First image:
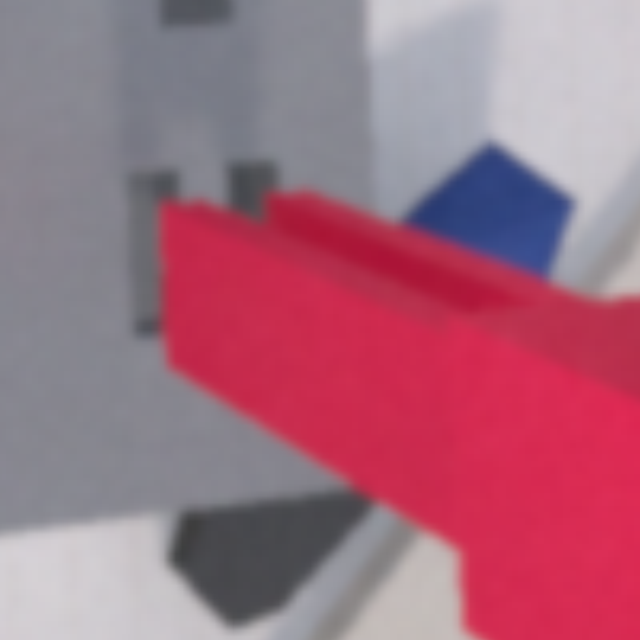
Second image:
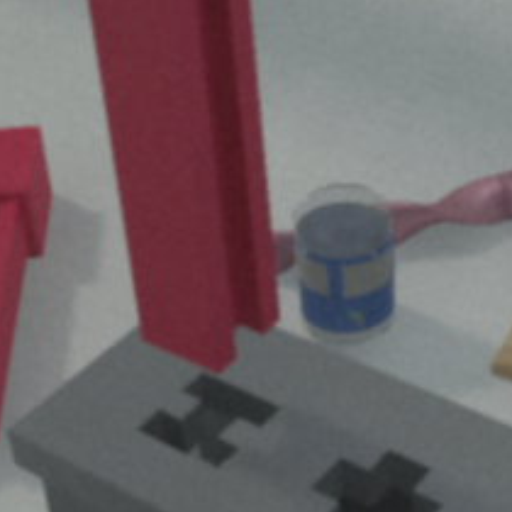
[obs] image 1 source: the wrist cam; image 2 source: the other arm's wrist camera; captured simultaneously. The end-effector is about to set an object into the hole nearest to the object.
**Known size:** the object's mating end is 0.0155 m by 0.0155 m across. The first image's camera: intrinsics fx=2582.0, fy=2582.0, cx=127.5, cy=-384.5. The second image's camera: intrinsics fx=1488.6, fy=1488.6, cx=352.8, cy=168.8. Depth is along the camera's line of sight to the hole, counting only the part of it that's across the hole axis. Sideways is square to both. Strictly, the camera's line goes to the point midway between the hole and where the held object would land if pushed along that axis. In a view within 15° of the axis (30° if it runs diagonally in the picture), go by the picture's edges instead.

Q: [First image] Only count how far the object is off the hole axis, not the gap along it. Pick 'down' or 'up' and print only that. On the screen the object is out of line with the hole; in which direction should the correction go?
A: up
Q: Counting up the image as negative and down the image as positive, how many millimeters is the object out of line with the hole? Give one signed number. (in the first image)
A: +1 mm
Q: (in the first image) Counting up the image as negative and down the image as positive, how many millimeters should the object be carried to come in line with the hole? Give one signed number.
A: -1 mm
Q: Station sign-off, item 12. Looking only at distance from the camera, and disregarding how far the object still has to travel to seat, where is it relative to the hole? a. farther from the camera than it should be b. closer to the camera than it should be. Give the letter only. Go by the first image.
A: b
